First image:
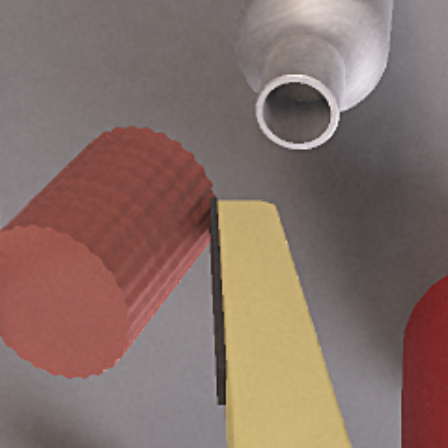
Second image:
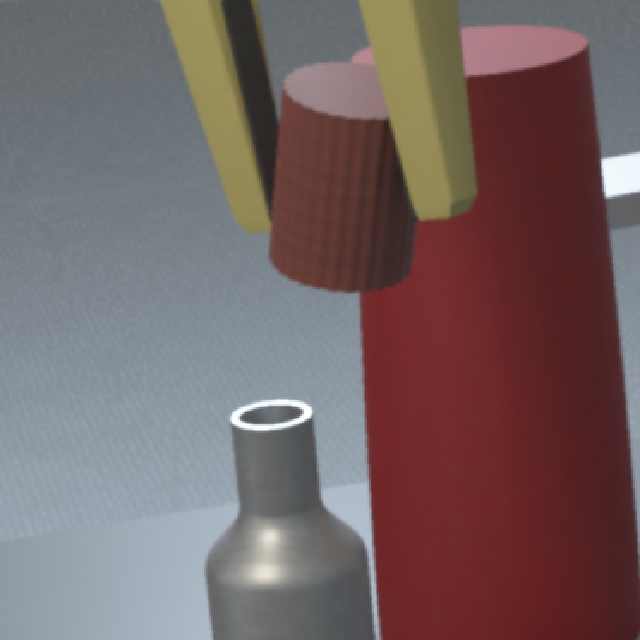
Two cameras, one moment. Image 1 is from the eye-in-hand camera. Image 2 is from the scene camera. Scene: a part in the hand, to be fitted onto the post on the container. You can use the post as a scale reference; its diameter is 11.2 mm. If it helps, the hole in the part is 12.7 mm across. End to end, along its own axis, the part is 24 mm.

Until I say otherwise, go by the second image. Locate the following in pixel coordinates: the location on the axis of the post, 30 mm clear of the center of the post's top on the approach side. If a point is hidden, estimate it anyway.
(249, 200)

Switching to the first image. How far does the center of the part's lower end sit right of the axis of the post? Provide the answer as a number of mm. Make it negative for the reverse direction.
-15

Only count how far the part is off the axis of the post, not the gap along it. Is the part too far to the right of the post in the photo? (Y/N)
N

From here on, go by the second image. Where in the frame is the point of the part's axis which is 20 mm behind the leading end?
(354, 116)

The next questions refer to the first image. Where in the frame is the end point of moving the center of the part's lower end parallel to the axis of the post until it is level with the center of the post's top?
(180, 104)

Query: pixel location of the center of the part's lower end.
(146, 195)

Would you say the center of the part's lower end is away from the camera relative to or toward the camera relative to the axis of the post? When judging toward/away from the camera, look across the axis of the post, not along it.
away

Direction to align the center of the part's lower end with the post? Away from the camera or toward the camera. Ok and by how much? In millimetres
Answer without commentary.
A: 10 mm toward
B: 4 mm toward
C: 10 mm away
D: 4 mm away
B

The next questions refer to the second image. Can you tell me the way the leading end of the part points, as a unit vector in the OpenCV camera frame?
[-0.08, 0.87, 0.49]

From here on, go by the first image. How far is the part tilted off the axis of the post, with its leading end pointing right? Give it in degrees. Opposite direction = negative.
14

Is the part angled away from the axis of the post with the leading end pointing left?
no

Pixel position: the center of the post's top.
(296, 113)

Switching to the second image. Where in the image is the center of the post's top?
(271, 414)

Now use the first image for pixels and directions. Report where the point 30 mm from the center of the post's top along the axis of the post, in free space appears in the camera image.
(270, 236)

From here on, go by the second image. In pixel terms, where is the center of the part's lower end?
(340, 260)

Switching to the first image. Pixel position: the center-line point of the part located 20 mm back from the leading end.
(67, 284)

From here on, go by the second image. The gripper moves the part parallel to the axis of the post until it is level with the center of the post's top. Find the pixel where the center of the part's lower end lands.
(356, 434)
